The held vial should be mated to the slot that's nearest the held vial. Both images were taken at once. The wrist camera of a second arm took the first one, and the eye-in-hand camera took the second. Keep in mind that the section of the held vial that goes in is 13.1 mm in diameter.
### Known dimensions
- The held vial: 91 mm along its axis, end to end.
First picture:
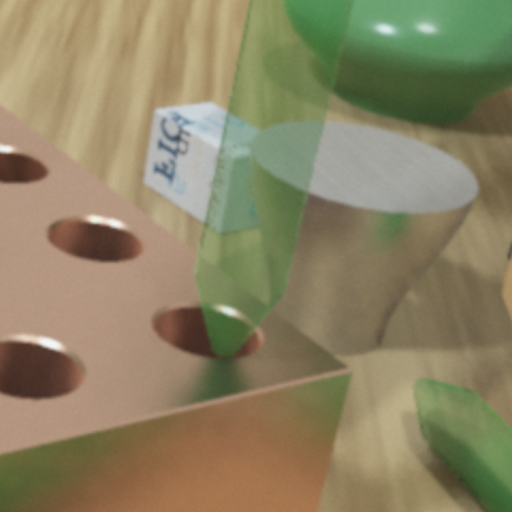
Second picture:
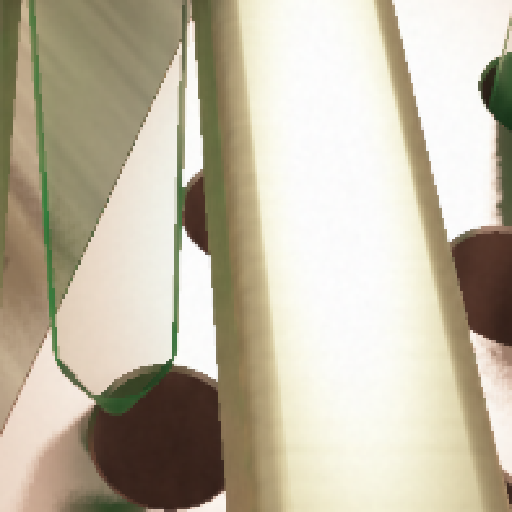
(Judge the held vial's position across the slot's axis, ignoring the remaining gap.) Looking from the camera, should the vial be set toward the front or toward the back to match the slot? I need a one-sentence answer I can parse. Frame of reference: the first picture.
It should be set toward the back.
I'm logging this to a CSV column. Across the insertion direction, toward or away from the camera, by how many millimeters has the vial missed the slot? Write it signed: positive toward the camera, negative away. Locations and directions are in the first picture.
5.9
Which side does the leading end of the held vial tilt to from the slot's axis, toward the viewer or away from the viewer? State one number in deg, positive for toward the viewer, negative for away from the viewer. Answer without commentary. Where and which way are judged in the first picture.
0.6
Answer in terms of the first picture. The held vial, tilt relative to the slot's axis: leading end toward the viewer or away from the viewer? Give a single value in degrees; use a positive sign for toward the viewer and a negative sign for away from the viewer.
0.6
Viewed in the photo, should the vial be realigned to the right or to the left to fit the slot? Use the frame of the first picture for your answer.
Left
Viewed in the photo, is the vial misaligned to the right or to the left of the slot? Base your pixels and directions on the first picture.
Right
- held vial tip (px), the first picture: (223, 351)
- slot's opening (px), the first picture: (207, 329)
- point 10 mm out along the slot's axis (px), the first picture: (218, 270)
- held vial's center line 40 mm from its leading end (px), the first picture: (280, 95)
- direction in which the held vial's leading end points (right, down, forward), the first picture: [-0.13, 0.89, 0.44]
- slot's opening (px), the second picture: (167, 434)
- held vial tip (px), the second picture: (116, 401)
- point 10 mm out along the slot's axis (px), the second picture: (169, 382)
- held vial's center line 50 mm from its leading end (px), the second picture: (110, 88)
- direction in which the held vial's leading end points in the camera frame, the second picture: [0.01, 0.76, 0.65]
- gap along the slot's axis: 0.2 mm
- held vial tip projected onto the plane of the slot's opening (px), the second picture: (116, 402)
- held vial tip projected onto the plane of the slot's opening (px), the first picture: (223, 352)
